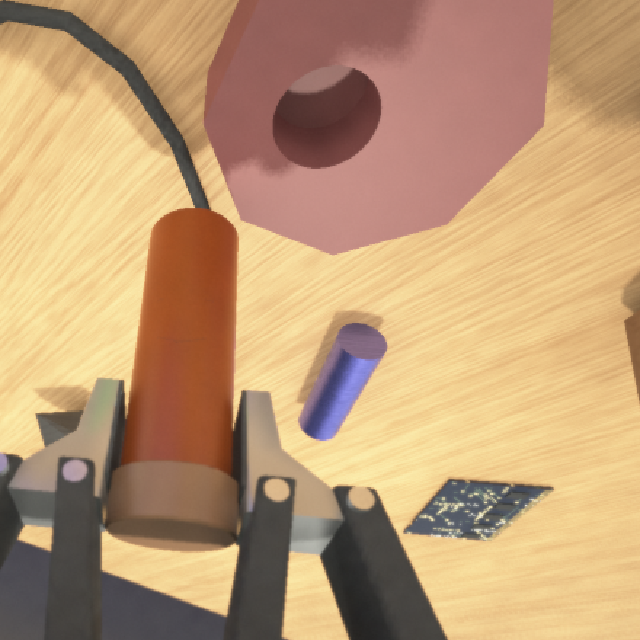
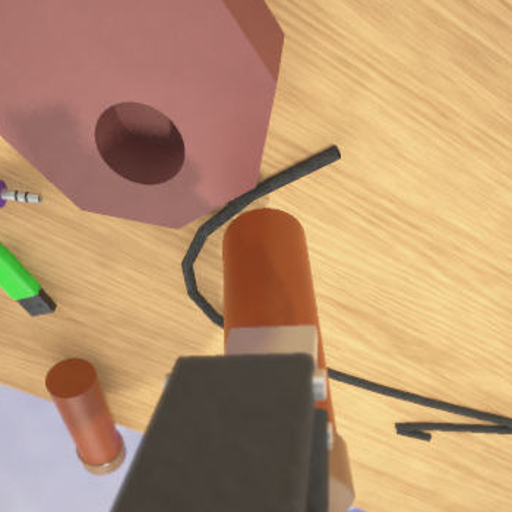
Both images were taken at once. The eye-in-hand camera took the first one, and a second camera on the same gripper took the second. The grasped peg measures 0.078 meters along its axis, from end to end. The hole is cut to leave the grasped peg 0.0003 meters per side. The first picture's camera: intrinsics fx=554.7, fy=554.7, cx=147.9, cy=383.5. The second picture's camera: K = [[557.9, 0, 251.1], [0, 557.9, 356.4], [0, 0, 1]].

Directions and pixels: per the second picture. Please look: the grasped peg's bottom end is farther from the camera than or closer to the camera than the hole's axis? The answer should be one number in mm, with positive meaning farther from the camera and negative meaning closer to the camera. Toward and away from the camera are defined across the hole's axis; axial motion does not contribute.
12.3

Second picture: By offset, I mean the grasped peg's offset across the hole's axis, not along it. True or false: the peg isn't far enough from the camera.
False

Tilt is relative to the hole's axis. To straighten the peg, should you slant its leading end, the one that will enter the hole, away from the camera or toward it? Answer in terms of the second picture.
toward

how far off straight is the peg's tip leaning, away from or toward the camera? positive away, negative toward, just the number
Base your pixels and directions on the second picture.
+3.9°

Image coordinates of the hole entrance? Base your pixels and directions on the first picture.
(325, 120)

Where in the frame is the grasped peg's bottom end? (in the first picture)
(194, 241)

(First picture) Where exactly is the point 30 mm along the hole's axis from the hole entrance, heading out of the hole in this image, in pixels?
(339, 197)

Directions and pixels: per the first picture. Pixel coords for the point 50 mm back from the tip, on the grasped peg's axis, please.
(180, 409)

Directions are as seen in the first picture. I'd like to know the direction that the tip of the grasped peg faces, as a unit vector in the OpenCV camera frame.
[0.10, -0.87, 0.48]

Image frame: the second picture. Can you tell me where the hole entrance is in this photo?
(140, 146)

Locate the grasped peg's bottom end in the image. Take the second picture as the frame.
(264, 242)

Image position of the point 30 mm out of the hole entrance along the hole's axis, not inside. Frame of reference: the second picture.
(110, 219)

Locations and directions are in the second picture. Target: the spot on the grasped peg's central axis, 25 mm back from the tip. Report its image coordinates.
(269, 306)

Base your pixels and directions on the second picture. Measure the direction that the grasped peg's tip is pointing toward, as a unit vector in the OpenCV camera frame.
[-0.04, -0.78, 0.63]

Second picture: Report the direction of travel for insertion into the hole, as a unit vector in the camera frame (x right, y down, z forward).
[0.10, -0.79, 0.60]

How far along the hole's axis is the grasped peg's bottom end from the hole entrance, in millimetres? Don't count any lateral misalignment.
9.0 mm

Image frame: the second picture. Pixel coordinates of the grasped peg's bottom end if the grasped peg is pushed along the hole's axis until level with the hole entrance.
(266, 222)

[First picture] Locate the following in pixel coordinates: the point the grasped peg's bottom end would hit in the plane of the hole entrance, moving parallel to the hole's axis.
(195, 220)

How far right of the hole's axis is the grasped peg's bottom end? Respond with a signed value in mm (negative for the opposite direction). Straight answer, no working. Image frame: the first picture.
-32.5

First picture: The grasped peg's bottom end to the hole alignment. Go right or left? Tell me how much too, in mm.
right, 32.5 mm

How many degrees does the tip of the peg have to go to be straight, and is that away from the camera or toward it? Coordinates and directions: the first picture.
8.4°, away from the camera

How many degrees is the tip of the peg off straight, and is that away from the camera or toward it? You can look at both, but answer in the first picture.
8.4°, toward the camera
